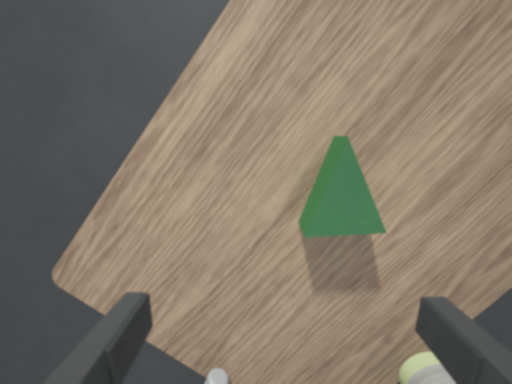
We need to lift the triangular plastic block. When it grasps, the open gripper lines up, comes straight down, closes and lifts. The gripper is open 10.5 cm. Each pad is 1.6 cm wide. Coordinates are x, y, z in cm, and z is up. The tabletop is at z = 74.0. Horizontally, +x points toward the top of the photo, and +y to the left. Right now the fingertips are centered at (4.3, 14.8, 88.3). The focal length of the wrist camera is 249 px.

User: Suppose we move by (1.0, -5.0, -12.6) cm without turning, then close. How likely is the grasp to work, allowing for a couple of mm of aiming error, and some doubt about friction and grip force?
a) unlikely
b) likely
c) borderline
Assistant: b

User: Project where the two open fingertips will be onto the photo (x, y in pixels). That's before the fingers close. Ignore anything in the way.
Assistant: (267, 200) and (388, 201)

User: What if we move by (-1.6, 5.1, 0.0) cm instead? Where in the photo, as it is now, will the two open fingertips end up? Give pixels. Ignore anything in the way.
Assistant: (34, 340) and (286, 344)

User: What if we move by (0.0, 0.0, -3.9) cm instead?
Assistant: (181, 260) and (373, 263)

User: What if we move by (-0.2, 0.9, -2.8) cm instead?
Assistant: (158, 274) and (365, 277)
